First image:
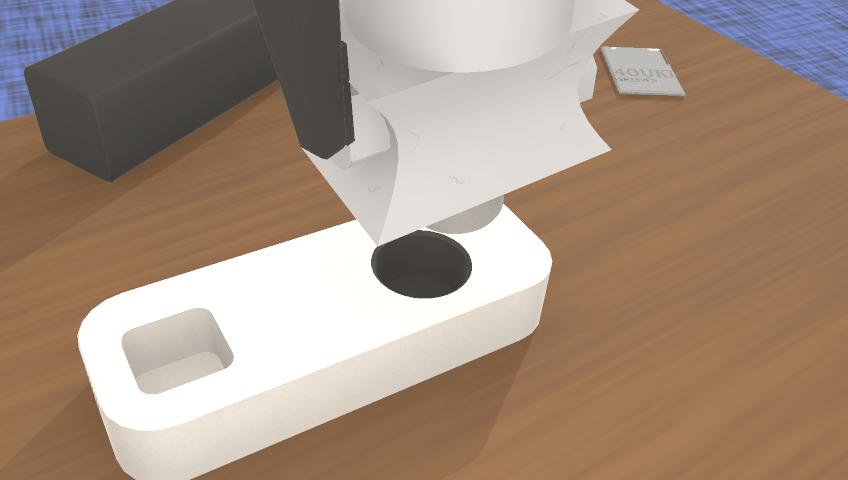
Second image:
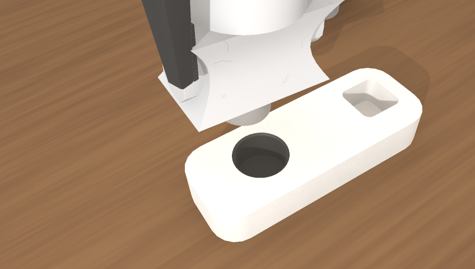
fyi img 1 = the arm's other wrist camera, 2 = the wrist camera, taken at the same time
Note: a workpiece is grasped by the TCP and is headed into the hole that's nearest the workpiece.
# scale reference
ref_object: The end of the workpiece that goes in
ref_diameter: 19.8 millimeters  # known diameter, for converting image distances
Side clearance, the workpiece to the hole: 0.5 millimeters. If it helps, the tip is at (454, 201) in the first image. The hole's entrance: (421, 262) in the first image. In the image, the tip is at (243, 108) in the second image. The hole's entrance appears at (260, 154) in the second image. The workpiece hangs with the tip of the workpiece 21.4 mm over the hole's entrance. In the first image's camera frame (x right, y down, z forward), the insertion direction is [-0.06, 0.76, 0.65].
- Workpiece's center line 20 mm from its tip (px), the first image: (456, 120)
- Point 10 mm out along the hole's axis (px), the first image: (424, 228)
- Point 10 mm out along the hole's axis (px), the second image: (259, 137)
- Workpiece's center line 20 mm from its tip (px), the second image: (243, 62)
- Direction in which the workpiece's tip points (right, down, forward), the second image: [0.01, 0.71, 0.71]
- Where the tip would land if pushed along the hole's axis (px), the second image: (246, 145)
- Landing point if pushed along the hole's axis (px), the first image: (445, 278)
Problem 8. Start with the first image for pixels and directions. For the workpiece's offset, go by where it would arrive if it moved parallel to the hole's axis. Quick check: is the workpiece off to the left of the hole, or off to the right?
It's off to the right.
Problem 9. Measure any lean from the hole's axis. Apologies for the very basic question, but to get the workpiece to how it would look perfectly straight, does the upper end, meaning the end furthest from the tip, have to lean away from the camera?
Yes
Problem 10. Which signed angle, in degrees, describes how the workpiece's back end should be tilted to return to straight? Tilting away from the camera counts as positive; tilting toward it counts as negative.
+4.6°
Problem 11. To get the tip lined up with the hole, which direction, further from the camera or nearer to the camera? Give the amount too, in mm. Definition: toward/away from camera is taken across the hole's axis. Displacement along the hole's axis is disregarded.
4.5 mm further
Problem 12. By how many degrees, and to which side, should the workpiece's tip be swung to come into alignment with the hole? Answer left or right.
3.6 degrees, left
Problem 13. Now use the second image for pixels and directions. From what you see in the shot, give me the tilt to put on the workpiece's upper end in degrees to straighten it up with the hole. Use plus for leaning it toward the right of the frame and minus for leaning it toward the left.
-4.0°
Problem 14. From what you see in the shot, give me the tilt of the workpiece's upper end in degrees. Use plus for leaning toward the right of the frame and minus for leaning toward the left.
4.0°
